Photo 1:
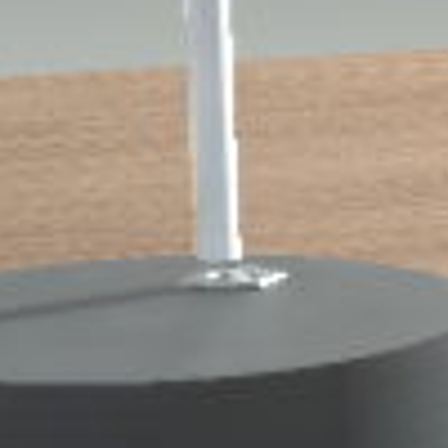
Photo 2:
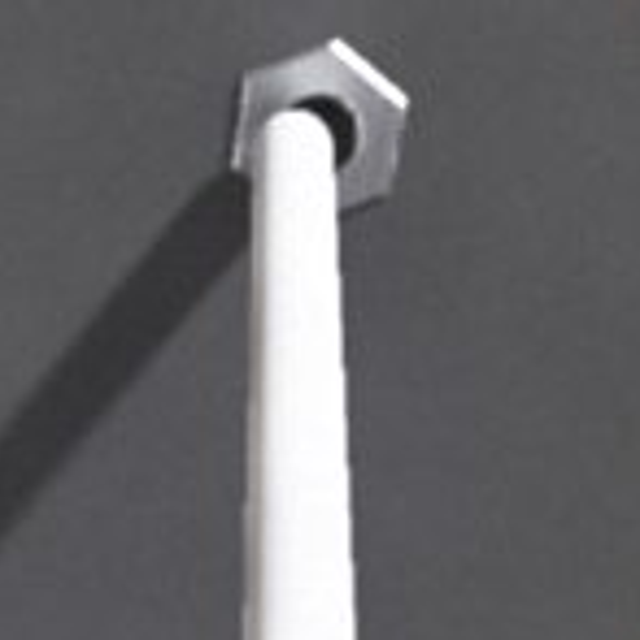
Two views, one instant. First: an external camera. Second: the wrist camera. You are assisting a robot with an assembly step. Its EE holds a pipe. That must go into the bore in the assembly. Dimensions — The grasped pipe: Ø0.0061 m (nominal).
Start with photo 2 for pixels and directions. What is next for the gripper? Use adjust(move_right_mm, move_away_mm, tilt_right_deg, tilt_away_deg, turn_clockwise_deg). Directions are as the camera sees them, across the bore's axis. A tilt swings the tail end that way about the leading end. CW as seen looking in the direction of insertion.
adjust(2.1, -0.3, -1, -2, 0)
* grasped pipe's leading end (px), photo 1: (217, 256)
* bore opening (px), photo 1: (233, 275)
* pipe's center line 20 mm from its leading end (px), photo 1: (211, 116)
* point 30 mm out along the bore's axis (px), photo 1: (223, 63)
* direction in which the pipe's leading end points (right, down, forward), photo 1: [0.04, 0.95, 0.31]
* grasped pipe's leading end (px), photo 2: (292, 150)
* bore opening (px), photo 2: (318, 136)
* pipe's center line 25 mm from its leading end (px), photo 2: (294, 278)
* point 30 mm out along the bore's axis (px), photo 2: (318, 275)
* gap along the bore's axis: 2.7 mm
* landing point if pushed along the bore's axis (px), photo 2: (292, 139)
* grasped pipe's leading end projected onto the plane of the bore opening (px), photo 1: (218, 275)
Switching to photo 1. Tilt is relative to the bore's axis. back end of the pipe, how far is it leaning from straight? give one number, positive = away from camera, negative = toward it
-2.3°
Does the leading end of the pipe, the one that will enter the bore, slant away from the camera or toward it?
away
